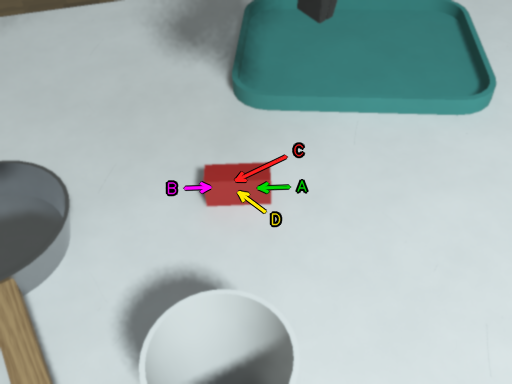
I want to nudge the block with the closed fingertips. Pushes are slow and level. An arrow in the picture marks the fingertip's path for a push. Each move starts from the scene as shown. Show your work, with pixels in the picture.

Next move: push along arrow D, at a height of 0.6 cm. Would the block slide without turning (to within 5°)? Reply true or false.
Center of mass: (238, 184)
Path: (264, 211) to (239, 192)
The line of the push goes through the center of mass.
The fingertip meets that side 42° from head-on, so it slides along it, and the force ends up right of the center of mass.
That turns it counterclockwise.
Answer: false

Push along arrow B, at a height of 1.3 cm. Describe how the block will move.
Center of mass: (238, 184)
Path: (185, 188) to (209, 187)
The line of the push goes through the center of mass.
That leaves almost no lever to turn it.
Answer: It slides along with almost no turn.
